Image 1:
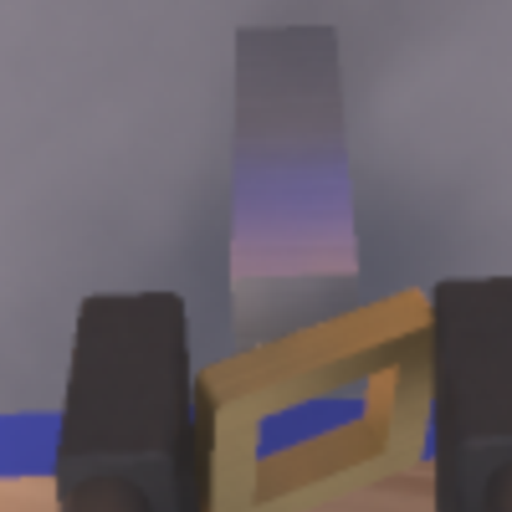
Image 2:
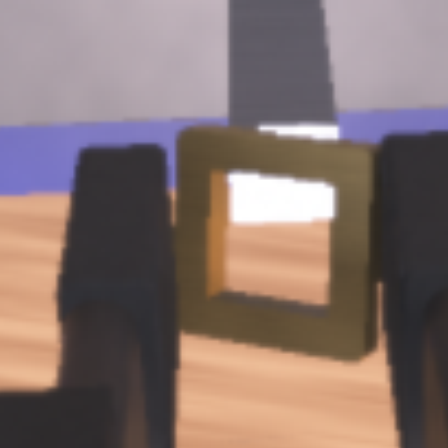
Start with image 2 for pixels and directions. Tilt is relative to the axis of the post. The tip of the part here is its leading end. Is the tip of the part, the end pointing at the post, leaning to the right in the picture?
Yes

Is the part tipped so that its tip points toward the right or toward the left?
Its tip points toward the right.

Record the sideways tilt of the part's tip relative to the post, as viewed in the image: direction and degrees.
Right, 24.8°

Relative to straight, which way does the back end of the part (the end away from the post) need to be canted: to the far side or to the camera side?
Far side
